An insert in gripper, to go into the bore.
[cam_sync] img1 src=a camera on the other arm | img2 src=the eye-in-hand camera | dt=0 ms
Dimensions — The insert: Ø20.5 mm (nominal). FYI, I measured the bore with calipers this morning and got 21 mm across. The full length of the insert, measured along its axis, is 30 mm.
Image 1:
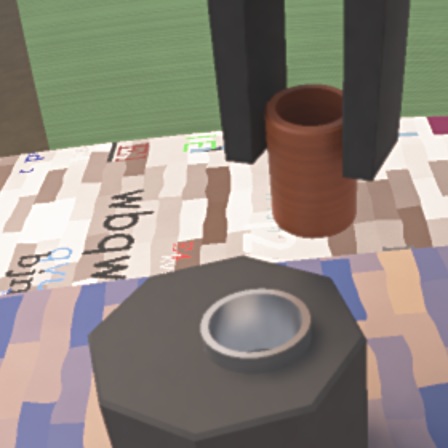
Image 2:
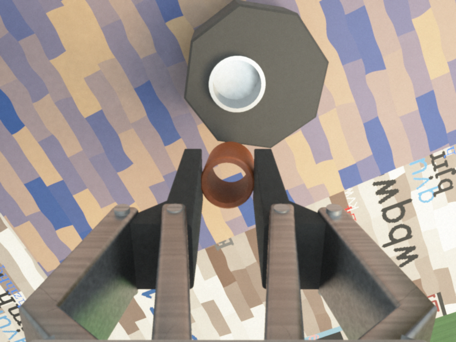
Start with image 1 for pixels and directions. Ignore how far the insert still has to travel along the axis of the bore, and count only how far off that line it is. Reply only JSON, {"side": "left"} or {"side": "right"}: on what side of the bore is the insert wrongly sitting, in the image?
{"side": "right"}

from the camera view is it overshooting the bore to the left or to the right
to the right

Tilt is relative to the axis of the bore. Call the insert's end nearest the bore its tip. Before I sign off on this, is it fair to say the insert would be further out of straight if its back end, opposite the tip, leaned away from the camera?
No

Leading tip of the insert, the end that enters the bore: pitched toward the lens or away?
Away

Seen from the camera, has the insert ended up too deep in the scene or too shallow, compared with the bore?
Too deep

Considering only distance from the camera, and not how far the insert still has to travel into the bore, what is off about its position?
It is too far from the camera

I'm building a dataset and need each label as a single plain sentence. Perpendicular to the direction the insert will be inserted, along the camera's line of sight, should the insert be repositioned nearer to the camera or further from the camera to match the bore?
It should be repositioned nearer to the camera.
